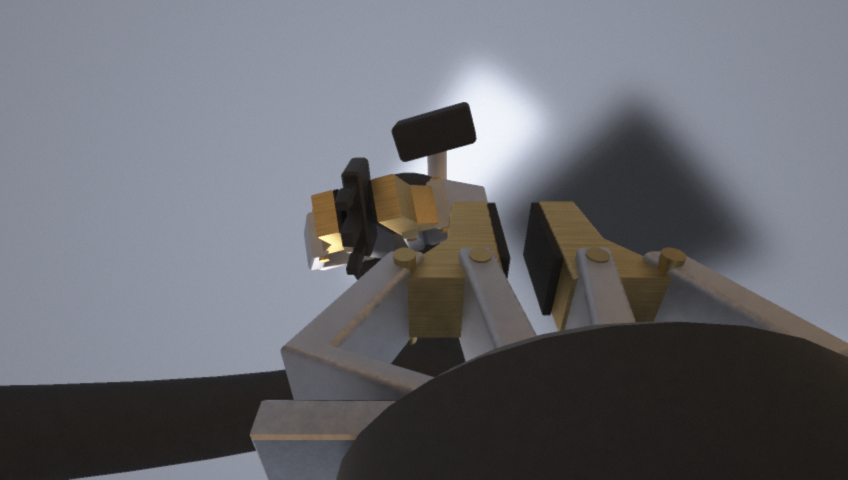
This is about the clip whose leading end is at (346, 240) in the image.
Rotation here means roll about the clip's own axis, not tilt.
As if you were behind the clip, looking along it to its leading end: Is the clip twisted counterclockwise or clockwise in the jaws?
counterclockwise
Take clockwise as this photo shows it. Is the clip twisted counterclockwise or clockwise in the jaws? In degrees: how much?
clockwise, 14 degrees
